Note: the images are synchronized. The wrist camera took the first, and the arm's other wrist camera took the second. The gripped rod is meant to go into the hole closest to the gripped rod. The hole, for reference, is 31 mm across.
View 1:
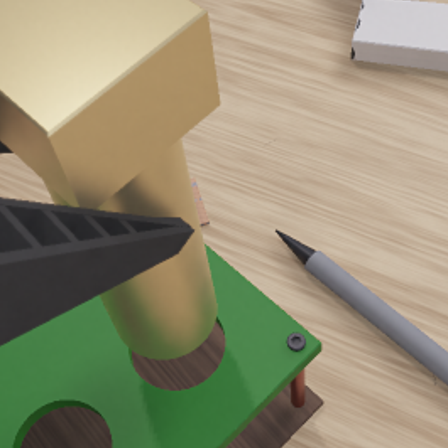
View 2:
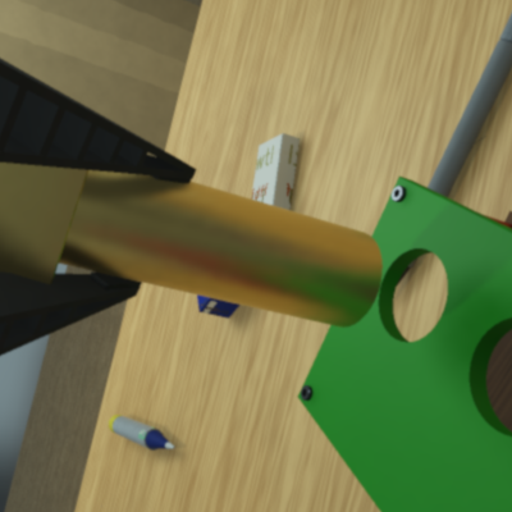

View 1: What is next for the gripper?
It's lined up and straight, so push it straight in.
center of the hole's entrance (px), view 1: (176, 342)
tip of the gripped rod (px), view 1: (164, 310)
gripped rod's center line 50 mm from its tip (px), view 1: (134, 222)
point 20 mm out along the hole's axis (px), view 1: (167, 316)
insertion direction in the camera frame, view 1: [0.16, 0.55, 0.82]
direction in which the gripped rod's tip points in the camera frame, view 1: [0.16, 0.55, 0.82]
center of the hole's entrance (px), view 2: (410, 294)
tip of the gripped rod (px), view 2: (349, 278)
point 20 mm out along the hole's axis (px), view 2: (361, 281)
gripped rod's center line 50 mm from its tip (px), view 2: (205, 241)
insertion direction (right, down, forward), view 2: [0.90, 0.24, 0.36]
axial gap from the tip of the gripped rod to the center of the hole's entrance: 24.6 mm
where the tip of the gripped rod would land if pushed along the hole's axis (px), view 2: (410, 294)
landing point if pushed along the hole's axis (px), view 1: (176, 342)
